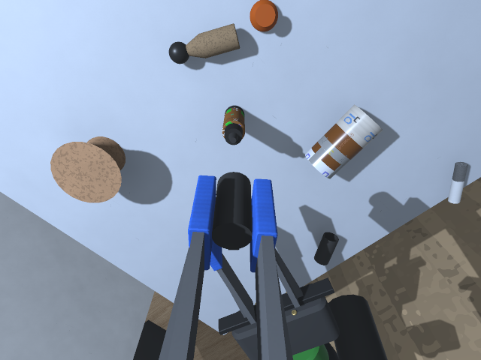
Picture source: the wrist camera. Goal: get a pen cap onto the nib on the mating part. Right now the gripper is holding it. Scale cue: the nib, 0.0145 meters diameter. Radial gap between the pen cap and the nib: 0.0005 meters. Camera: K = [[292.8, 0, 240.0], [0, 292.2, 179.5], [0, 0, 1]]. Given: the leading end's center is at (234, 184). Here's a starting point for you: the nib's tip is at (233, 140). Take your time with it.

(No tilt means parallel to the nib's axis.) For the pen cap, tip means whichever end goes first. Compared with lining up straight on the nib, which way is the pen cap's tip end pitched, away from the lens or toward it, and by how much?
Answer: Toward the lens, 11°

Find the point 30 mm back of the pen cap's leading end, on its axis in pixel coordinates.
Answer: (232, 228)

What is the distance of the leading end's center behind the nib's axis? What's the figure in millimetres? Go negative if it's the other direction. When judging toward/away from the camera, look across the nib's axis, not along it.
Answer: -1

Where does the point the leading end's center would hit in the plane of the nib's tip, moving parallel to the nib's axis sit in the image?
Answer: (235, 139)

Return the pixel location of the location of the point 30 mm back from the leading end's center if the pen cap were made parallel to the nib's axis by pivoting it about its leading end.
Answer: (232, 218)

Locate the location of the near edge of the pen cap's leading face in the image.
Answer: (234, 171)

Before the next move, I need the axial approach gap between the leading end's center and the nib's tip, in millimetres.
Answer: 68 mm

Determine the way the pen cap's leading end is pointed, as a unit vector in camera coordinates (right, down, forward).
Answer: [0.01, -0.63, 0.78]
